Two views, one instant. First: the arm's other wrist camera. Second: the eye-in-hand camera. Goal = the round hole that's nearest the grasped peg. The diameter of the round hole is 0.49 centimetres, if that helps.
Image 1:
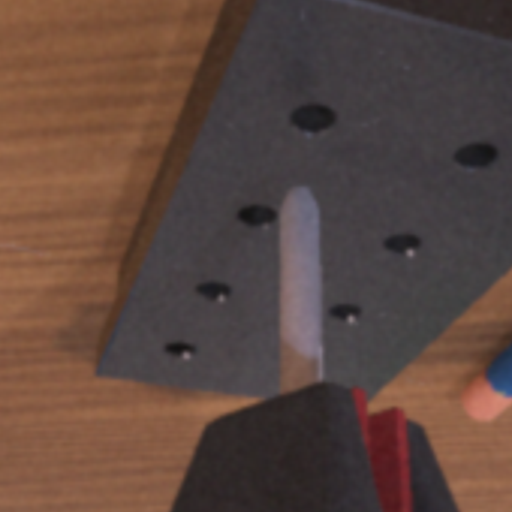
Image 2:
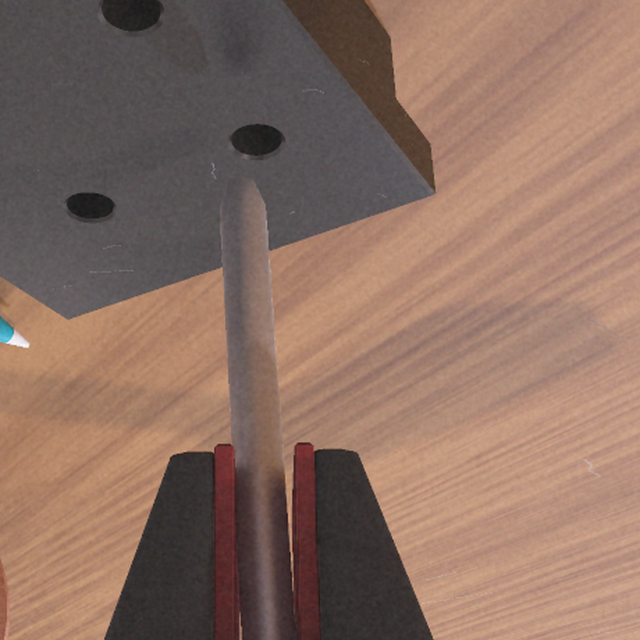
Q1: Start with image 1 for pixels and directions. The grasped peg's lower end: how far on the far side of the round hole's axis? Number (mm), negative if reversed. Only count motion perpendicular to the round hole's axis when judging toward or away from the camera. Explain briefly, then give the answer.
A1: Image 1: tip at (299, 193), round hole at (313, 120)
Image 2: tip at (241, 185), round hole at (256, 142)
Let g be the gap along the axis, d the offset away from image 1's camera, and s the offset to the right in image 1
s ≈ -1.6 mm
In image 1 it looks 7.7 mm out along the axis: 0.78 g + 0.63 d + 0.01 s = 7.7
In image 2 it looks 3.7 mm out along the axis: 0.79 g - 0.39 d + 0.47 s = 3.7
Solving: g = 7.3 mm, d = 3.3 mm
=> 3.3

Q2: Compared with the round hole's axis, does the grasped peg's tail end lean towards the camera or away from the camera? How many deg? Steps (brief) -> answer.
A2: If it were straight, the grasped peg would be seen about 55° from end-on
It's seen about 53° from end-on
Its tail end leans 55 - 53 = 2° towards the camera, so its tip points away from the camera
=> Towards, 2°
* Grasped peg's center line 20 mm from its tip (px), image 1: (300, 355)
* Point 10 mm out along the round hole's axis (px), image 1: (314, 196)
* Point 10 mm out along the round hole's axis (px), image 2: (259, 230)
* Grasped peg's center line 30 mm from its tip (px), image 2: (260, 499)
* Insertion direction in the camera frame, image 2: [-0.02, -0.90, 0.44]
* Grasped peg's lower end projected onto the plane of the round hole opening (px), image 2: (240, 120)
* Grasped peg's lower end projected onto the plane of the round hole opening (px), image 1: (298, 139)
